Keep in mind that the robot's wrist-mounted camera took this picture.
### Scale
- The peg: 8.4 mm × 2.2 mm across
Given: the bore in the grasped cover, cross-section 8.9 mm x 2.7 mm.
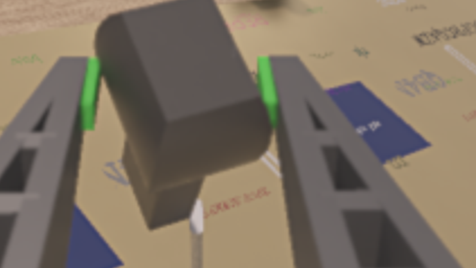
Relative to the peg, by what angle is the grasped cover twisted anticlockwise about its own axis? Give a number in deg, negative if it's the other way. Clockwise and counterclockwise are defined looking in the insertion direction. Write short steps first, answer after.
Across its leading end, its midline runs from [134, 195] to [177, 182]
Matched to the peg, that would run from [132, 187] to [178, 190]
So it's rolled about 22° anticlockwise
=> 22
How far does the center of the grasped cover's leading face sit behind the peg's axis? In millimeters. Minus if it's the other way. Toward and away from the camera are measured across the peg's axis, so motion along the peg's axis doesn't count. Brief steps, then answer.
Leading end at [155, 188], peg at [196, 215]
Gap along the axis ≈ 2.9 mm
Pushed straight on, it lands at [156, 201]
Its miss has a component of 15.3 px away from the viewer
Scale that way ≈ 4.06 px/mm
Offset = 15.3 / 4.06 = 3.8 mm
=> 3.8
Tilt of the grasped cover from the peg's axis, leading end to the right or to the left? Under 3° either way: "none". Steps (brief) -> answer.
Leading end at [155, 188]
30 mm back along its center line: [178, 99]
If it were straight, that would be at [150, 40]
The difference has a component of 27.5 px to the right
At about 6.85 px/mm, that's 27.5 / 6.85 = 4.0 mm
Its back end leans asin(4.0 / 30) = 8° that way, so its leading end points to the left
=> left
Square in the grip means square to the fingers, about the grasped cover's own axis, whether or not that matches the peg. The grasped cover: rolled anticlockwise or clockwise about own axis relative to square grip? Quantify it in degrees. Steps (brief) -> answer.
Across its leading end, its midline runs from [134, 195] to [177, 182]
Square in the fingers, that would run from [132, 187] to [178, 189]
So it's rolled about 21° anticlockwise
=> anticlockwise, 21°
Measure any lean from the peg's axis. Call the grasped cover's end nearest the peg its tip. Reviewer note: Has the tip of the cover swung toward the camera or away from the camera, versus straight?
The tip has swung 23° away from the camera.
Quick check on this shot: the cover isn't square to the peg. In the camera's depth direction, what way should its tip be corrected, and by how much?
Toward the camera, 23°
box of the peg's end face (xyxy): [189, 199, 203, 233]
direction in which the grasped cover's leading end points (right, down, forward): [-0.13, 0.51, 0.85]
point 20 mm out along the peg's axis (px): [195, 122]
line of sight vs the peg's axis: 46°
